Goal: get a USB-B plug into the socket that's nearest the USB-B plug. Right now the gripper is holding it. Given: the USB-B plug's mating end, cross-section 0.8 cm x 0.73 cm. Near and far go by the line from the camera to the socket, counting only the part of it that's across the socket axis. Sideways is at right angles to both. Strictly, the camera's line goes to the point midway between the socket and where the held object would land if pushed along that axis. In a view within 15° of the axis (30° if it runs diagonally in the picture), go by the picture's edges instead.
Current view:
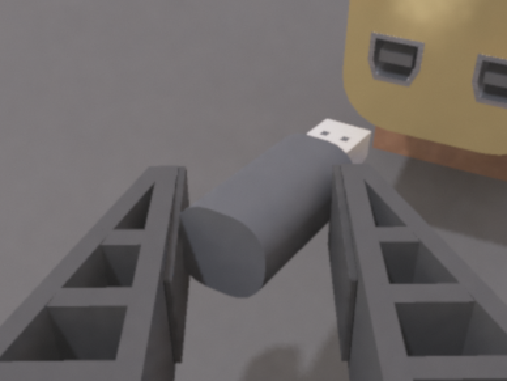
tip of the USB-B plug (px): (346, 144)
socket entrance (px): (394, 60)
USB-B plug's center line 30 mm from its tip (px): (257, 220)
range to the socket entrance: 14.7 cm
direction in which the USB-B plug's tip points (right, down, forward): [0.49, -0.43, 0.76]
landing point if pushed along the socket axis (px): (391, 71)
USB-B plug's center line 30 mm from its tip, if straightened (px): (278, 255)

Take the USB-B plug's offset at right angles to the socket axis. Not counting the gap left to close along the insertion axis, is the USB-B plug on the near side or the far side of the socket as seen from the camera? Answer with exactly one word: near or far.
far

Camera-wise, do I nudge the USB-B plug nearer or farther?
nearer

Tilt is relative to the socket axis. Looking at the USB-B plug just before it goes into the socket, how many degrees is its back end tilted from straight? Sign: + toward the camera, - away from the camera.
+6°

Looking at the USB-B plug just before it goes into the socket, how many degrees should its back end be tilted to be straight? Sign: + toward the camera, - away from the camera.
-6°

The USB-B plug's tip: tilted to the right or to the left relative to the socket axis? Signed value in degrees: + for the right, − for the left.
10

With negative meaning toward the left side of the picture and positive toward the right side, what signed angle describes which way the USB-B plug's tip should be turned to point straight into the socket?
-10°
